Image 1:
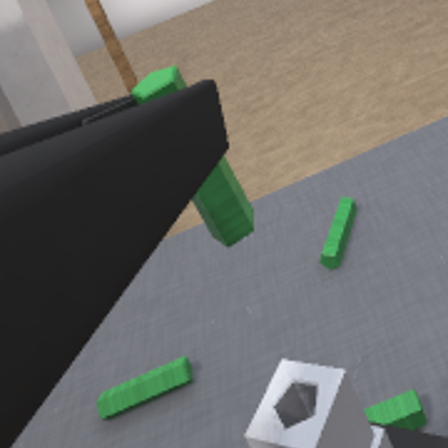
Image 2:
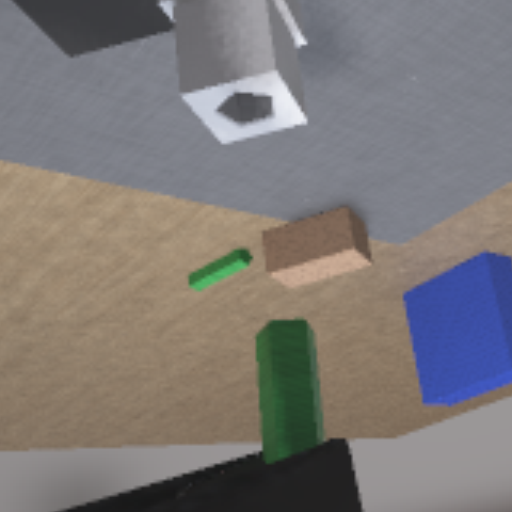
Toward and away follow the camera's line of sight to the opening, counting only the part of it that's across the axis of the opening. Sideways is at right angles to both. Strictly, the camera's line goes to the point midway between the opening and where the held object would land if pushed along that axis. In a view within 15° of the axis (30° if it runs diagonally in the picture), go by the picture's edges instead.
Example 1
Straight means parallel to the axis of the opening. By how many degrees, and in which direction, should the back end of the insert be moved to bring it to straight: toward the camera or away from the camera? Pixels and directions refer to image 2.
5°, away from the camera
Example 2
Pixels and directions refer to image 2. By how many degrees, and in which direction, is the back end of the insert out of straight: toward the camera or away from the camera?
5°, toward the camera
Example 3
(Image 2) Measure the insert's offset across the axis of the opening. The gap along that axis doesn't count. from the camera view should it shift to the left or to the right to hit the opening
to the left
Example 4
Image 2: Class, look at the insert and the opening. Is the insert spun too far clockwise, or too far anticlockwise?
anticlockwise
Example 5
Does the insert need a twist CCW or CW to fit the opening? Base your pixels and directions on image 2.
It needs a 13° twist CW.
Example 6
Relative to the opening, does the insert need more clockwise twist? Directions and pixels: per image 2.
Yes.
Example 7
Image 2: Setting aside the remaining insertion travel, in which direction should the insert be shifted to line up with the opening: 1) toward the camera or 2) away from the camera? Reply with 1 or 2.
1
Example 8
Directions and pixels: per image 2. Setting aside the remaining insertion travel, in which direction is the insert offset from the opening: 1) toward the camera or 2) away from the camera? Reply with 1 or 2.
2
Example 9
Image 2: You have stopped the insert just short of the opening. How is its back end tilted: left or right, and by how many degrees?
Left, 3°
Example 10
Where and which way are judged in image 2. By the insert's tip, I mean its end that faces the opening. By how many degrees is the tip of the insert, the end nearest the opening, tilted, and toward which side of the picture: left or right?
3° to the right
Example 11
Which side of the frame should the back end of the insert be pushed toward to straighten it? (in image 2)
Right
